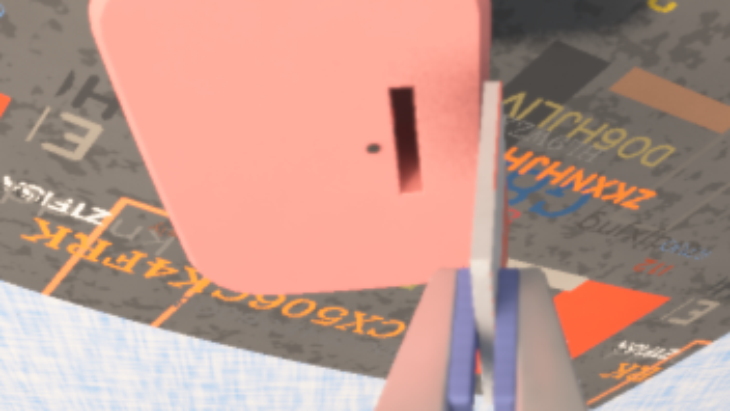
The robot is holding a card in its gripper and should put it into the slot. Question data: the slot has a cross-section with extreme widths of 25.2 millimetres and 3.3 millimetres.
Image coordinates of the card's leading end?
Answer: (497, 155)
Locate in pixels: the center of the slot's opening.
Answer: (407, 144)
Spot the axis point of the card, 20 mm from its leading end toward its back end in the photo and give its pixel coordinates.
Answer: (491, 262)
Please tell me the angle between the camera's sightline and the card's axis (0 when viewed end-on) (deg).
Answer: 39
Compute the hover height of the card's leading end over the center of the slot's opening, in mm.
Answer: 5.3
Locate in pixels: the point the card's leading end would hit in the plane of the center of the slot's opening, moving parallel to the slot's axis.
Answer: (491, 124)
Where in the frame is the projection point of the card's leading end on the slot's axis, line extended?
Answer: (410, 176)
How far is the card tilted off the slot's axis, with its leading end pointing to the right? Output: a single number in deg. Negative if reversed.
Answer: 9
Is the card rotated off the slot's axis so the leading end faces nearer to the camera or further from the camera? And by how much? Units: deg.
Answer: 17 degrees further
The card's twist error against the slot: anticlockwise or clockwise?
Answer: The twist error is anticlockwise.
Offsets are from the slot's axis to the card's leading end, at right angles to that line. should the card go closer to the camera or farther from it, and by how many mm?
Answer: farther from the camera, 2.3 mm
